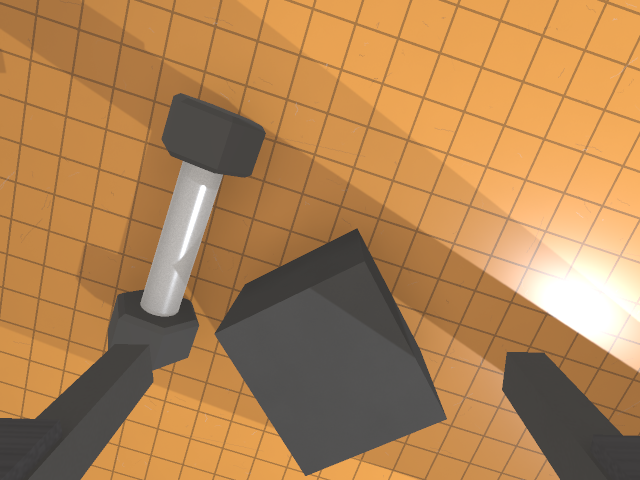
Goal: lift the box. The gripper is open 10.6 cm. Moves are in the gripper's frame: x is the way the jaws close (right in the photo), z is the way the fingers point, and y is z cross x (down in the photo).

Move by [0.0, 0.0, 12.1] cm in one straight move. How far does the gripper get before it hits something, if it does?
All the way
